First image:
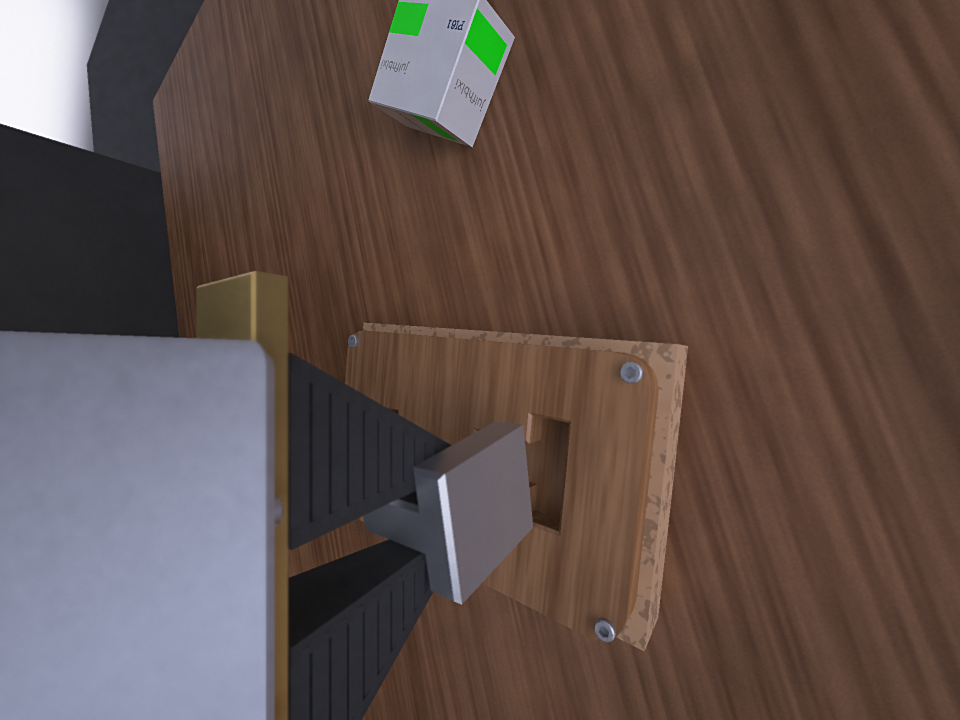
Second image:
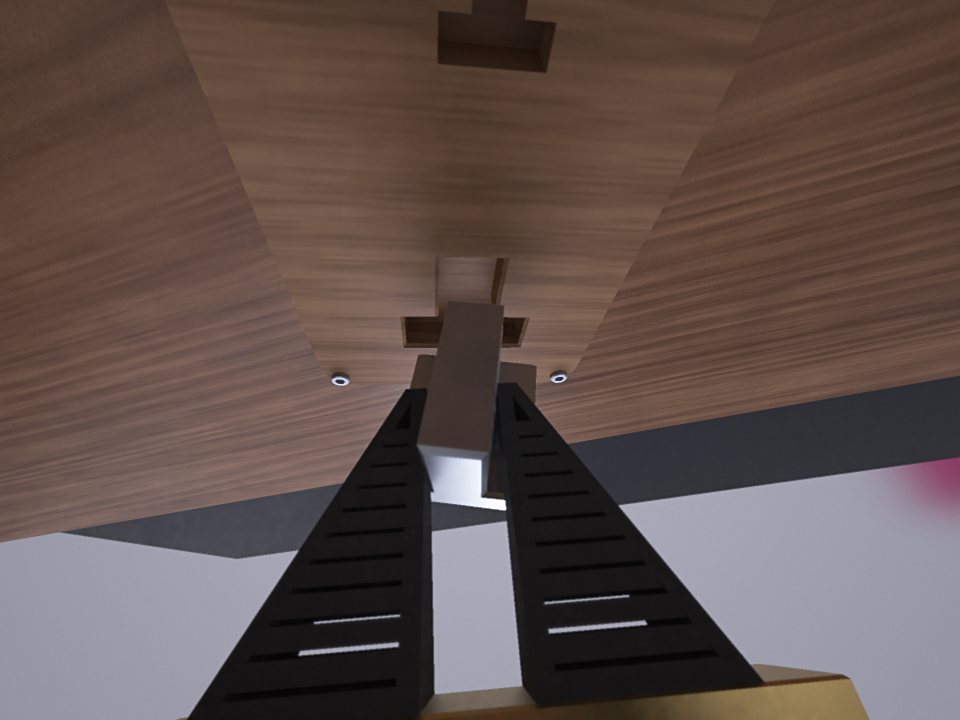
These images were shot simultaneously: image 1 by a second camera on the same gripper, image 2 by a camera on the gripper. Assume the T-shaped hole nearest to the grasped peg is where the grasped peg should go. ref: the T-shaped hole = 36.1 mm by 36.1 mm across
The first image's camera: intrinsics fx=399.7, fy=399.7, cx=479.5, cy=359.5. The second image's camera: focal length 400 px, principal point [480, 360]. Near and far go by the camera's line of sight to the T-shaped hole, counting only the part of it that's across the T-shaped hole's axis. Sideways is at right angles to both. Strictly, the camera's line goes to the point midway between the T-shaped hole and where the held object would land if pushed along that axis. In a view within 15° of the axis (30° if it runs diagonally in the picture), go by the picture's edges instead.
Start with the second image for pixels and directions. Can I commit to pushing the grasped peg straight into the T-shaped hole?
Not yet. Tilt the grasped peg's rear end 11° right, pivoting on its leading end. Twist it 6° clockwise, as seen from its rear end. Move the grasped peg 2.0 mm left and 2.4 mm away from the camera. Then slide it straight in.

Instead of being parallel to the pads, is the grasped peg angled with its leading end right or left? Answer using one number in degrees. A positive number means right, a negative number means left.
11

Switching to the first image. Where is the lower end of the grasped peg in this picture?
[486, 466]

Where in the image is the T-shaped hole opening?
[514, 464]

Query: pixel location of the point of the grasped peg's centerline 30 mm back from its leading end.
[421, 511]

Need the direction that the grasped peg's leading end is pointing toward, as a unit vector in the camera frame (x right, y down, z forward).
[0.58, -0.19, 0.79]

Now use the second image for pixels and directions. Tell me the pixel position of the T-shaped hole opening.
[467, 308]

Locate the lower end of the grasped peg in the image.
[477, 342]

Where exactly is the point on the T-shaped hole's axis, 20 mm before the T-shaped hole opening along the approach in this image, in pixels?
[471, 367]

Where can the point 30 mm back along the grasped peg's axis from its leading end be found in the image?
[460, 451]

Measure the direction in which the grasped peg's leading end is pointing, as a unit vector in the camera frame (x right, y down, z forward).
[0.11, -0.81, 0.57]

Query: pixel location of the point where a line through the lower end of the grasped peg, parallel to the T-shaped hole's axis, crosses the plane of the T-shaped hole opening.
[473, 302]

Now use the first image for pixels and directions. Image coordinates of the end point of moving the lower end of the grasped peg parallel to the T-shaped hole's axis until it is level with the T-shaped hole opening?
[508, 458]
